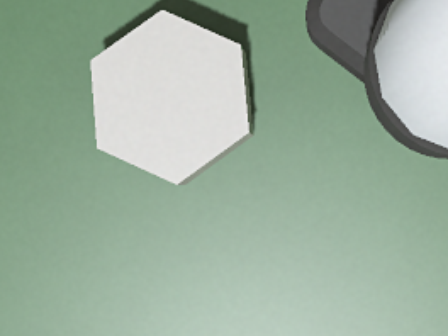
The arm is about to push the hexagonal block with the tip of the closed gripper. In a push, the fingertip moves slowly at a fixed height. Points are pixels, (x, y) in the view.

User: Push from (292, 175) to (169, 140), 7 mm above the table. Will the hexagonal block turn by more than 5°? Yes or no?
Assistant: Yes
